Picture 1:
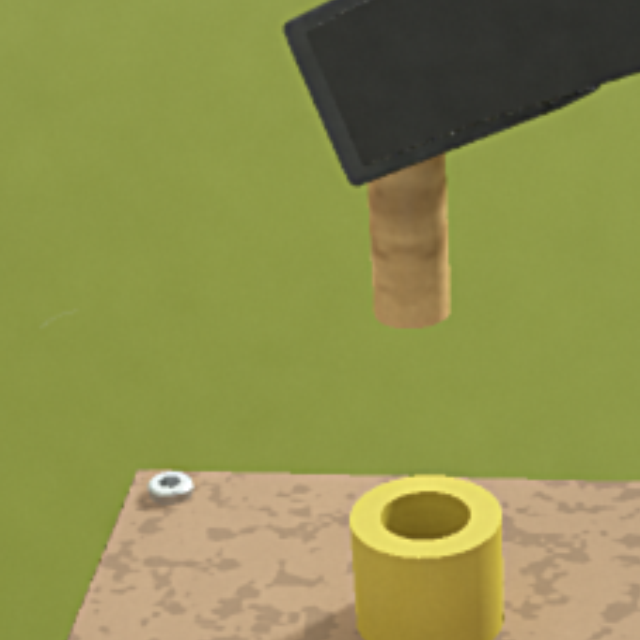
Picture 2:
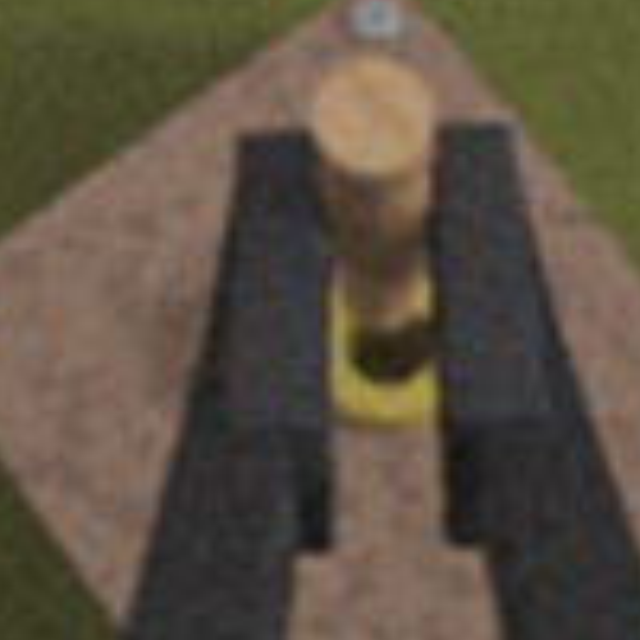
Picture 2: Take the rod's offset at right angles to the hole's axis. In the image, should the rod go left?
No
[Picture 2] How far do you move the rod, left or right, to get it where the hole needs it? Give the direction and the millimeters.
1 mm right
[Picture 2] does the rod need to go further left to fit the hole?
no
